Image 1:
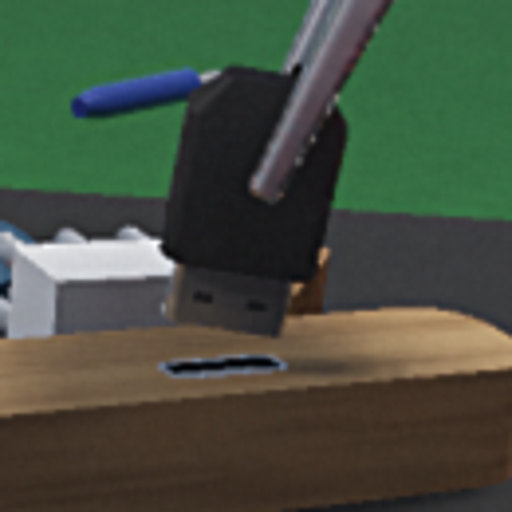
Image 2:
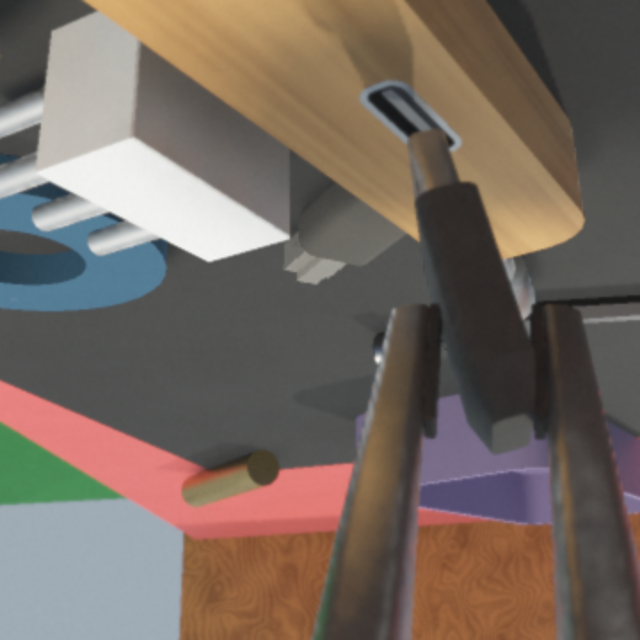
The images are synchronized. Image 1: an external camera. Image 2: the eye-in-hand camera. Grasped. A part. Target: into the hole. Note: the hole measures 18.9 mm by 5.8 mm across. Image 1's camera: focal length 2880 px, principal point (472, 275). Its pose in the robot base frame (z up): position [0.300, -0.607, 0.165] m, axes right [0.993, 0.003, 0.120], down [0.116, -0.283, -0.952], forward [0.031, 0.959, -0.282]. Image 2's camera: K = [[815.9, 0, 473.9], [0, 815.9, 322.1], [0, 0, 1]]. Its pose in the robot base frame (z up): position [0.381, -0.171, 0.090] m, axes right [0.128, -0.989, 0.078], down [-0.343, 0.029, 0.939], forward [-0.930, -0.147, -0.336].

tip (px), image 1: (223, 322)
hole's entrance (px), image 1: (223, 366)
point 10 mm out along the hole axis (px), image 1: (229, 305)
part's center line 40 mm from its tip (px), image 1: (274, 90)
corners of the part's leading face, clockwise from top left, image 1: (163, 304), (282, 323), (282, 340), (163, 321)
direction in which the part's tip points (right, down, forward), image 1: [-0.23, 0.86, 0.45]
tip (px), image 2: (428, 169)
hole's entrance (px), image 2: (413, 121)
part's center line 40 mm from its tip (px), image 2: (507, 420)
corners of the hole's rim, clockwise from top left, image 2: (361, 95), (396, 81), (459, 144), (427, 155)
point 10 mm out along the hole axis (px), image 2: (416, 180)
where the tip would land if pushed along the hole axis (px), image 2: (425, 123)
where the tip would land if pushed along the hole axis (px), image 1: (218, 369)
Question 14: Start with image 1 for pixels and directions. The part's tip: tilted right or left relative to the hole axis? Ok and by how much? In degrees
left, 5.8 deg
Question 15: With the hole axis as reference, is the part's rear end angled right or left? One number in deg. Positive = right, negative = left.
5.8
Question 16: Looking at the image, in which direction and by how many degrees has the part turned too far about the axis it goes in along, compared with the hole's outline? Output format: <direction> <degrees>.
clockwise 26.3
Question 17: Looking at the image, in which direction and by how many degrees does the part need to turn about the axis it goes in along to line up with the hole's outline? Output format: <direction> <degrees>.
counterclockwise 26.3
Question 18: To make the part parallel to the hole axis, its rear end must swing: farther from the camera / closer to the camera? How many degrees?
farther, 11.1 deg
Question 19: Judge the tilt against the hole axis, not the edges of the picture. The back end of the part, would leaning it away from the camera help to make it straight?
Yes
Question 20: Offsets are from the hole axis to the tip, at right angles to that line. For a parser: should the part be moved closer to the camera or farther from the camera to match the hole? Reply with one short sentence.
It should be moved farther from the camera.
